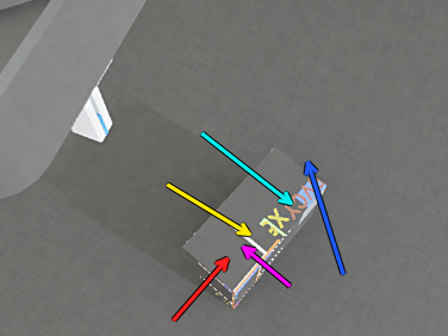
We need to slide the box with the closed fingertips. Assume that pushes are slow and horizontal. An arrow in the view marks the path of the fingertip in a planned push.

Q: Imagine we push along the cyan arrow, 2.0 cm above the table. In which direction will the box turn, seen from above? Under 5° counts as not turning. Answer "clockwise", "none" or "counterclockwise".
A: clockwise

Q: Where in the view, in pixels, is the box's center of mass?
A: [253, 229]

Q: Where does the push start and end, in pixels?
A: From [202, 134] to [290, 202]
